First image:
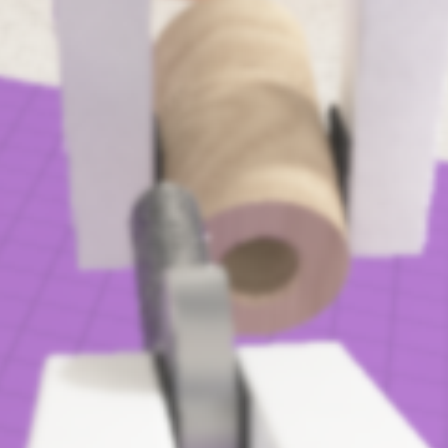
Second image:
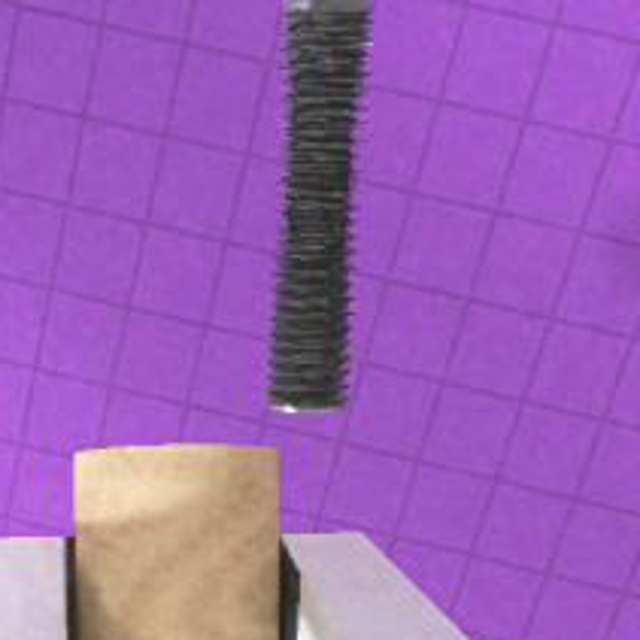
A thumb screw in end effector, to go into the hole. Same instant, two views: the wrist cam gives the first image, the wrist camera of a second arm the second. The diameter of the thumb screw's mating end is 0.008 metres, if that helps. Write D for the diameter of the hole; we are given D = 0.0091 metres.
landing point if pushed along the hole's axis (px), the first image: (162, 197)
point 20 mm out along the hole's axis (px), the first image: (279, 398)
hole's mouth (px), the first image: (260, 271)
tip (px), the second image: (306, 407)
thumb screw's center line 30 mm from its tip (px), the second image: (326, 47)

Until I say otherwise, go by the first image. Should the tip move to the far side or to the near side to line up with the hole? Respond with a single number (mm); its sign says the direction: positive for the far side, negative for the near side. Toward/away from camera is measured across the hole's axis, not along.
12.9

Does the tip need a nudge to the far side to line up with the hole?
yes
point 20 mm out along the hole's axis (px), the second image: (174, 251)
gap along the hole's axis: 3.2 mm
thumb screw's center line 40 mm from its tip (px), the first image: (194, 410)
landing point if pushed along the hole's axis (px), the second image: (306, 441)

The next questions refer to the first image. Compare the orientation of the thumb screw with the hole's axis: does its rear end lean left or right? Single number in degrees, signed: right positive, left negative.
1.8
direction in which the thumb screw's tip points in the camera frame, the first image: [-0.03, -0.61, 0.79]
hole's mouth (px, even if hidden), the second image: (175, 453)
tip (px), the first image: (164, 216)

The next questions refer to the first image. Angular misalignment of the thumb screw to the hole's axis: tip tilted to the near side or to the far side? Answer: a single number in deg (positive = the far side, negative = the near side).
15.5

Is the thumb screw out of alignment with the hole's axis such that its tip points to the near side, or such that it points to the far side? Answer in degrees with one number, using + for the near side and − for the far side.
-15.5
